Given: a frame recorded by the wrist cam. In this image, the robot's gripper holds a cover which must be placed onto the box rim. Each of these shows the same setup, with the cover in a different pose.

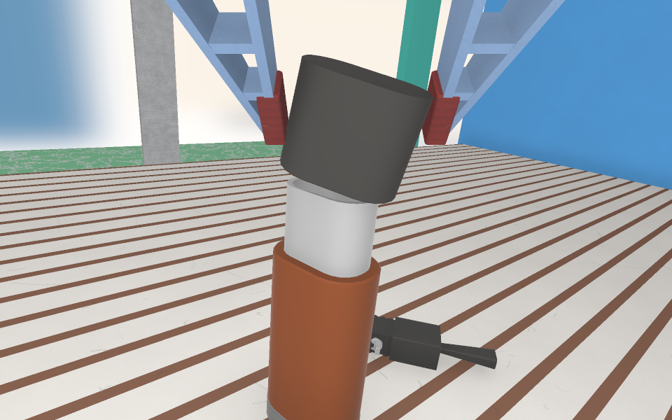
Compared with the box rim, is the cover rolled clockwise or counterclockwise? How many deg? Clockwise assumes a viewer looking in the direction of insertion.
counterclockwise, 25.1°
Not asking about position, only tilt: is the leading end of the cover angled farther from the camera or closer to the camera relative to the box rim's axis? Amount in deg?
farther, 8.7°
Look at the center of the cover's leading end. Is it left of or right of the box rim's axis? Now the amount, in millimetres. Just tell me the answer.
right, 1.6 mm
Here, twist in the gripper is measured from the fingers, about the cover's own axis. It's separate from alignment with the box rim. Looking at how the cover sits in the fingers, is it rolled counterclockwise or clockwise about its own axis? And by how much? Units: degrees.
clockwise, 16.1°
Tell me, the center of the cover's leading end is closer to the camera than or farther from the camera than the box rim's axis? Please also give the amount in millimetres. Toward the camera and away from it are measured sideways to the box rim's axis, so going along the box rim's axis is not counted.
closer, 5.5 mm
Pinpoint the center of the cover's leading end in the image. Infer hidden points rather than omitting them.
(338, 176)
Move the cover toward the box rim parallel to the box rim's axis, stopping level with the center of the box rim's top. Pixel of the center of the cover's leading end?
(336, 194)

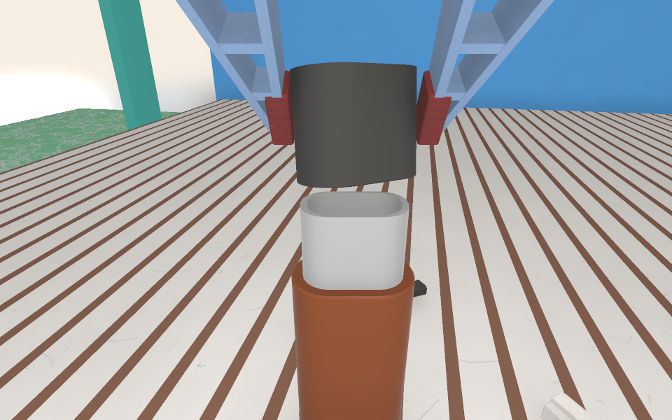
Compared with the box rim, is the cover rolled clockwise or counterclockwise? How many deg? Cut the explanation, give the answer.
counterclockwise, 31.4°
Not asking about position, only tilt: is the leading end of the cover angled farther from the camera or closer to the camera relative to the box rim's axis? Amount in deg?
closer, 11.3°
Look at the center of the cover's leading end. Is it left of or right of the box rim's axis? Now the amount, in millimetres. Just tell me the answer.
right, 0.8 mm
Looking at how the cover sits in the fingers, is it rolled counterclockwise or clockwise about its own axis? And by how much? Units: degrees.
counterclockwise, 31.2°
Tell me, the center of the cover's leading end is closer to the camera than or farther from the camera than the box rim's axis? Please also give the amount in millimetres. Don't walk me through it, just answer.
farther, 2.4 mm
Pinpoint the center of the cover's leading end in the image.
(357, 178)
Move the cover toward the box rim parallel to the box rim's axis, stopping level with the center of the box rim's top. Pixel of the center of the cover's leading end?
(357, 200)

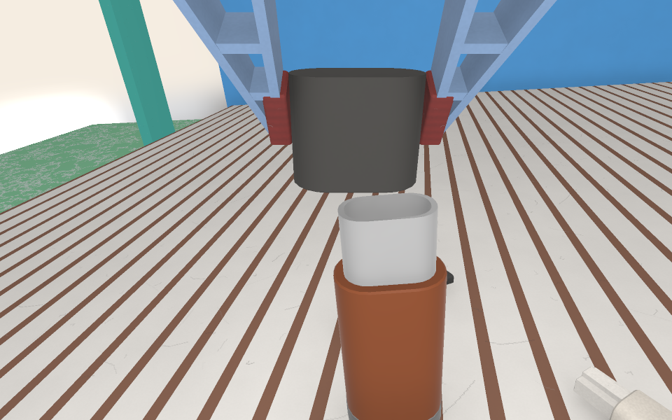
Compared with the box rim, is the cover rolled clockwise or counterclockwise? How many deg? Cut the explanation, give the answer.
0.0°
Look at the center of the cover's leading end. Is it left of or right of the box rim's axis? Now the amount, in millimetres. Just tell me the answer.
left, 9.1 mm
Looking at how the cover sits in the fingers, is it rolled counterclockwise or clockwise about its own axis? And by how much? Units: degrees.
0.0°
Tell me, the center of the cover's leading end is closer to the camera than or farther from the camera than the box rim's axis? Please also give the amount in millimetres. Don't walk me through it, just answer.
closer, 4.8 mm
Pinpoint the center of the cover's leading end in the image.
(354, 178)
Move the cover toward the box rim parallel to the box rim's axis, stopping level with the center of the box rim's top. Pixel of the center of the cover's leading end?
(357, 214)

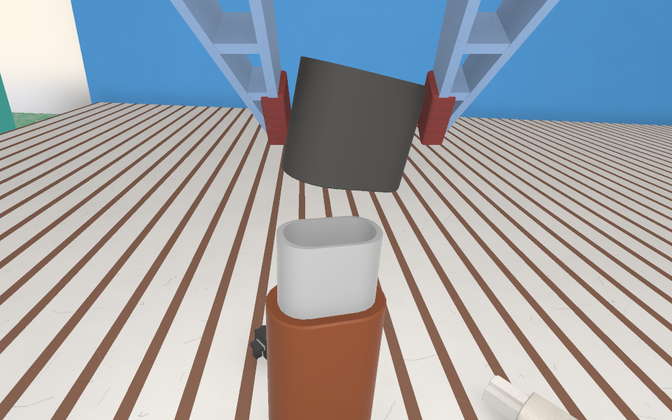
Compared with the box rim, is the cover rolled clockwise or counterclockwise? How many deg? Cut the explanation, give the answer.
counterclockwise, 10.1°
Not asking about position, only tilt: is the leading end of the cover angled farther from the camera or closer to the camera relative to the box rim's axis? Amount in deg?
closer, 4.7°
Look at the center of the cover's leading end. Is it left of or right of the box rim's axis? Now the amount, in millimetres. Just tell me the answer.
right, 2.3 mm
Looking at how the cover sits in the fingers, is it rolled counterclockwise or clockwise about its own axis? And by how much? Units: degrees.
counterclockwise, 26.6°
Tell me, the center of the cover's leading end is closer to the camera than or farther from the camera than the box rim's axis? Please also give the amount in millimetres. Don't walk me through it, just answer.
farther, 5.4 mm
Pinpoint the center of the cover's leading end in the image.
(341, 177)
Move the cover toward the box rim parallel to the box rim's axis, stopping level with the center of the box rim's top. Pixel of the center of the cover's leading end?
(338, 223)

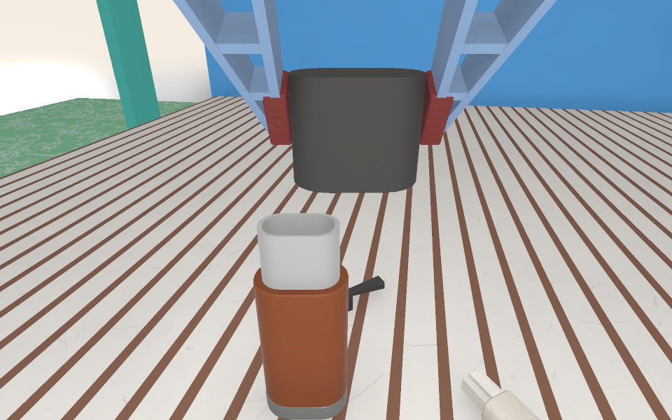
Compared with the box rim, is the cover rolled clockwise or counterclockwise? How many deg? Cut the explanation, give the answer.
counterclockwise, 1.0°
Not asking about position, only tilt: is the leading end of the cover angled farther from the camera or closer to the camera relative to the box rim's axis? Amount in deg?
closer, 0.8°
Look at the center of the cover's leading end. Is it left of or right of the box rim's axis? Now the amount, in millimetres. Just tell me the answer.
right, 18.2 mm
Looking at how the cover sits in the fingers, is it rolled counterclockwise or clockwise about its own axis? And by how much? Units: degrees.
counterclockwise, 1.0°
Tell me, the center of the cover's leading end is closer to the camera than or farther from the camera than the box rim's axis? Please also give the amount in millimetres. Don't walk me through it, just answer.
closer, 22.6 mm
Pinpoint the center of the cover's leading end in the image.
(354, 178)
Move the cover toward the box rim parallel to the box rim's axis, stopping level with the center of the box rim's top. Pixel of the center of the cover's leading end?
(352, 257)

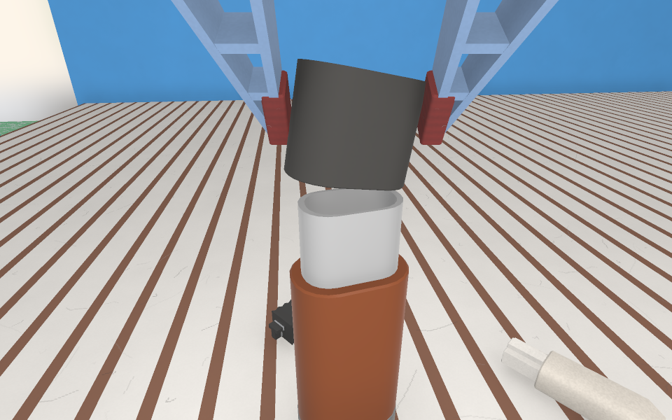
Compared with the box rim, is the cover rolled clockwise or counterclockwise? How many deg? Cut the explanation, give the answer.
counterclockwise, 4.3°
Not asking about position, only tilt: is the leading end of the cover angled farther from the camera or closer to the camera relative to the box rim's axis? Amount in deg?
closer, 7.5°
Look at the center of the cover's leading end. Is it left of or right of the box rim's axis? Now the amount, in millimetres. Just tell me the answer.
left, 1.8 mm
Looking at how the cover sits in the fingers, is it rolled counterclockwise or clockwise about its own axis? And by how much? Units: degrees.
counterclockwise, 23.1°
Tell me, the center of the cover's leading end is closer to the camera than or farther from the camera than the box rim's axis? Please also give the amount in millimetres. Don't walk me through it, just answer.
farther, 1.1 mm
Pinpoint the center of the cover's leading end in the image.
(344, 177)
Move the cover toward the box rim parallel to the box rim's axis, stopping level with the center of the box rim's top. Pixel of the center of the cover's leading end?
(344, 197)

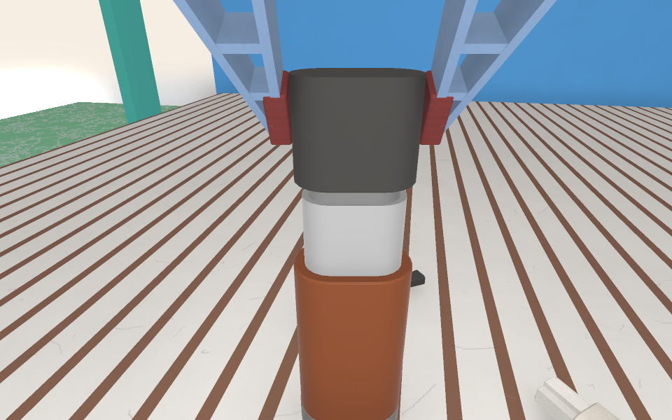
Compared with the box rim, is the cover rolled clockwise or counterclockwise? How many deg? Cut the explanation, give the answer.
0.0°
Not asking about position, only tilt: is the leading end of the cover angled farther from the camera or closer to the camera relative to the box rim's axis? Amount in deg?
0.0°
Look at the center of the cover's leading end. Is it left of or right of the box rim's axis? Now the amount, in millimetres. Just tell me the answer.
0.0 mm
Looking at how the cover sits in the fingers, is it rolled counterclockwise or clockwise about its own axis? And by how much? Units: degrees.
0.0°
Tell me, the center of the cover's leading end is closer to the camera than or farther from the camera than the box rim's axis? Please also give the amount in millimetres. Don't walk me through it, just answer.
0.0 mm
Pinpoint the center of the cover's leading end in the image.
(354, 178)
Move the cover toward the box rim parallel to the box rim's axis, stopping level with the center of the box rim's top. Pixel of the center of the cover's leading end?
(354, 192)

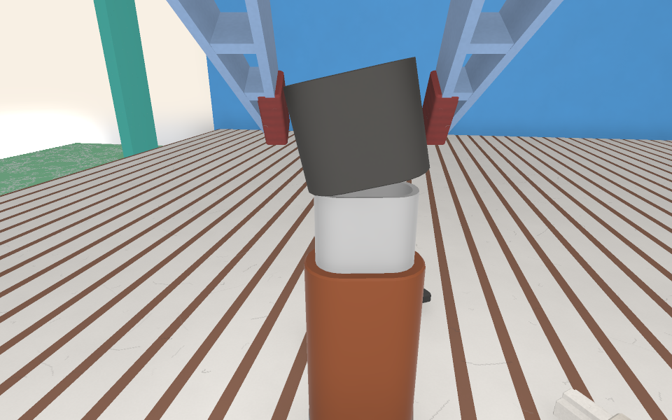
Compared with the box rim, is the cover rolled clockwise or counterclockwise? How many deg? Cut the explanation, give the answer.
clockwise, 1.0°
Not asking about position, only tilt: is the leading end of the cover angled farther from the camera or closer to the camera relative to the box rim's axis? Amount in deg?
farther, 1.3°
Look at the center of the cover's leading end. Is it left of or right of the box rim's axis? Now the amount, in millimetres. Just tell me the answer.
right, 0.4 mm
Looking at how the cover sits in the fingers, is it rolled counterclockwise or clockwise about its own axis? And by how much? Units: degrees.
0.0°
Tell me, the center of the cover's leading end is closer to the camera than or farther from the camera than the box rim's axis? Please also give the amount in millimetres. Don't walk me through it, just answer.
closer, 2.0 mm
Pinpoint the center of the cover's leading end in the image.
(367, 177)
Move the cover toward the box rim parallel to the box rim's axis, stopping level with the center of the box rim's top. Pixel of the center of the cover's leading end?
(367, 190)
